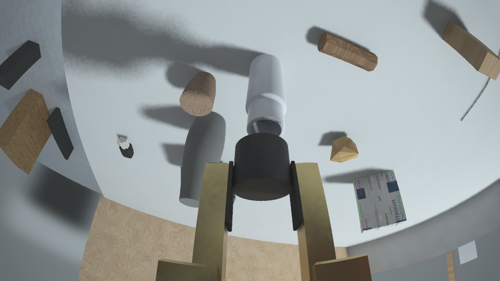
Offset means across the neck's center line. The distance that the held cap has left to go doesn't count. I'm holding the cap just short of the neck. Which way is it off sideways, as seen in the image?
Left.

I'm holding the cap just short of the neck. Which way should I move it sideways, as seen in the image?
Right.

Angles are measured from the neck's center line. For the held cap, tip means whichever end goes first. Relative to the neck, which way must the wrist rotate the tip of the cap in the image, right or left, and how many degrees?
Right, 3 degrees

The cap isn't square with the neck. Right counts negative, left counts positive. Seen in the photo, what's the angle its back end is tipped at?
-3°
